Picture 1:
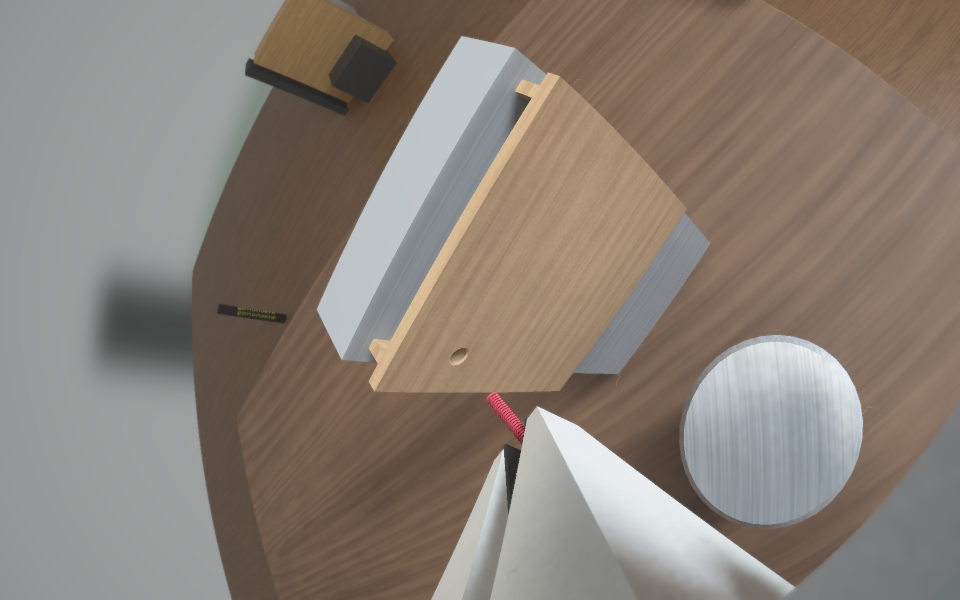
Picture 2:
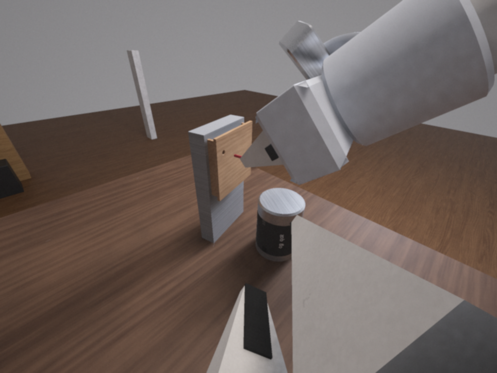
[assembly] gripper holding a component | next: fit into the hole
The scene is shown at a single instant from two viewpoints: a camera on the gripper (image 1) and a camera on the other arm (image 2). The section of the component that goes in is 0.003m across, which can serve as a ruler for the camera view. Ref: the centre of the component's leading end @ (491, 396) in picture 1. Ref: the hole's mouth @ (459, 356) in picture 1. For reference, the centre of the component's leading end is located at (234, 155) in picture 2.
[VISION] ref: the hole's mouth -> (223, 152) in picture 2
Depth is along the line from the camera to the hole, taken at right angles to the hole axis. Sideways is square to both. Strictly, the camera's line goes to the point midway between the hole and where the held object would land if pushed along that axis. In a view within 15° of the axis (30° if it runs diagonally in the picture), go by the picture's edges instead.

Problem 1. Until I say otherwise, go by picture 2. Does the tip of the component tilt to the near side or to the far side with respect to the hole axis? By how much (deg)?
0°
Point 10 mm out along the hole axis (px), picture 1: (482, 385)
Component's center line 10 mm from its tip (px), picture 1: (518, 429)
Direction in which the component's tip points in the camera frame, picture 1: [-0.54, -0.57, 0.62]
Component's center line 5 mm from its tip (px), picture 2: (238, 156)
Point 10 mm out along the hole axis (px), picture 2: (231, 154)
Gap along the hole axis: 13.6 mm
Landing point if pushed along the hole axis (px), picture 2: (223, 152)
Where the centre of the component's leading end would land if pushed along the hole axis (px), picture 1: (459, 356)
